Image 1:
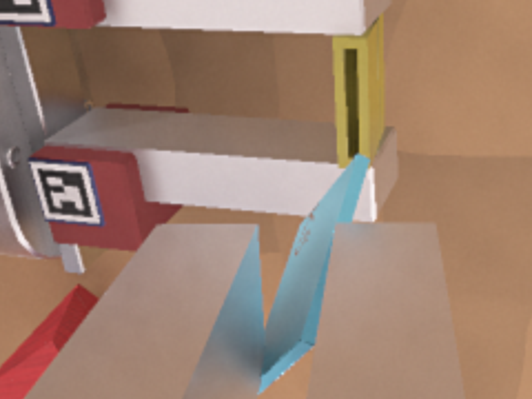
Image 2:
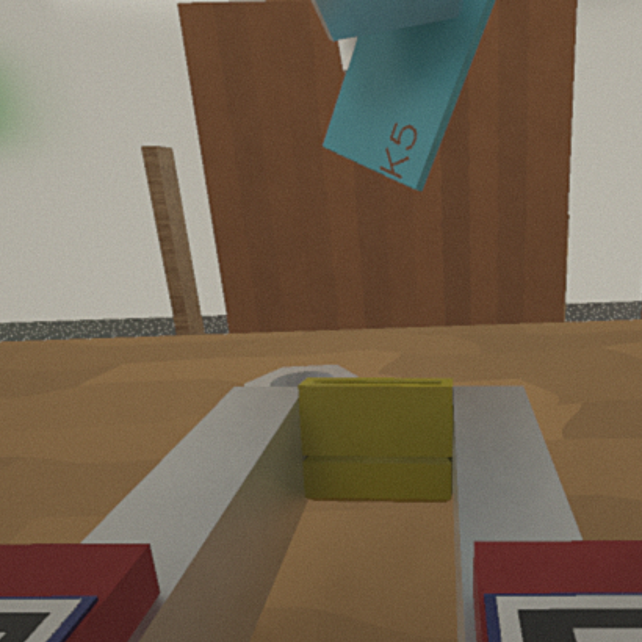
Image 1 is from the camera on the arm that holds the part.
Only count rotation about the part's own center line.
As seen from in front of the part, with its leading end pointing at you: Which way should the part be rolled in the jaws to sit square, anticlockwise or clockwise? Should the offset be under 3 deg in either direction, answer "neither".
clockwise
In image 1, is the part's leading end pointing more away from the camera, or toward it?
away
